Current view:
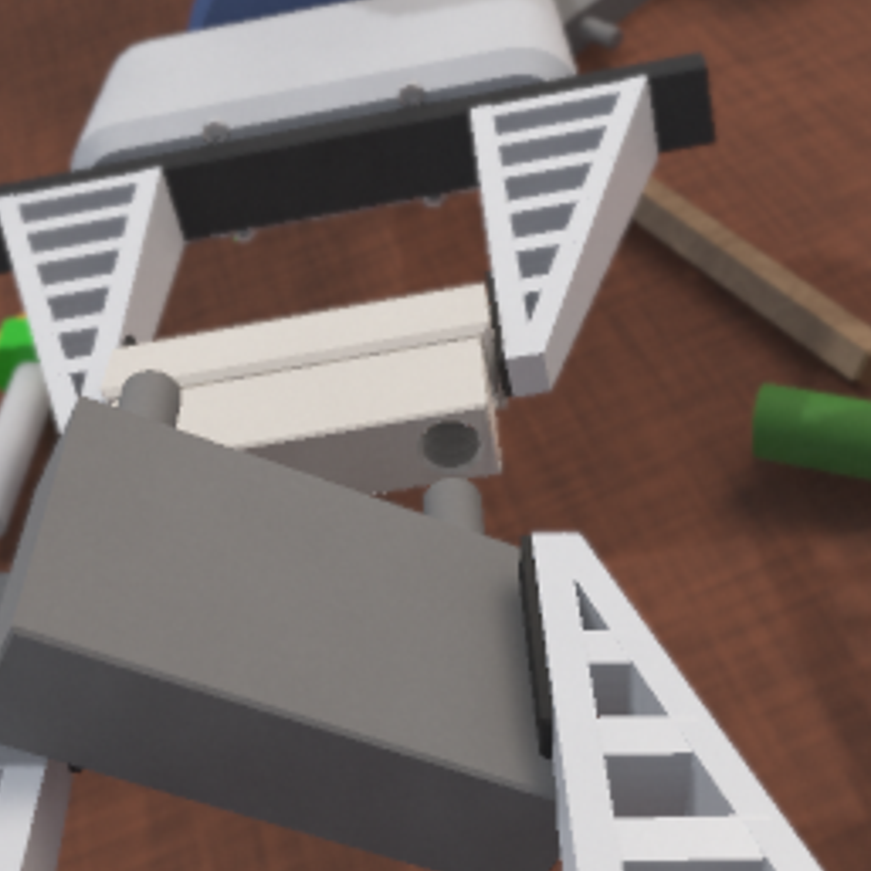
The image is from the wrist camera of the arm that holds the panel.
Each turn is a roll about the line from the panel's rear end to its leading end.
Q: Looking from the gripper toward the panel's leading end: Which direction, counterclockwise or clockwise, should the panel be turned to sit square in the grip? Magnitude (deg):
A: counterclockwise, 27 degrees

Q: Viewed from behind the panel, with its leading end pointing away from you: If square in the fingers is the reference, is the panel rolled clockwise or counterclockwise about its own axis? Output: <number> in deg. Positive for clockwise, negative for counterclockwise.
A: 27

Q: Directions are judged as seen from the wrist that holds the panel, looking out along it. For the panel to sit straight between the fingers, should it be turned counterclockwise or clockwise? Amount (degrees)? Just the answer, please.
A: counterclockwise, 27 degrees
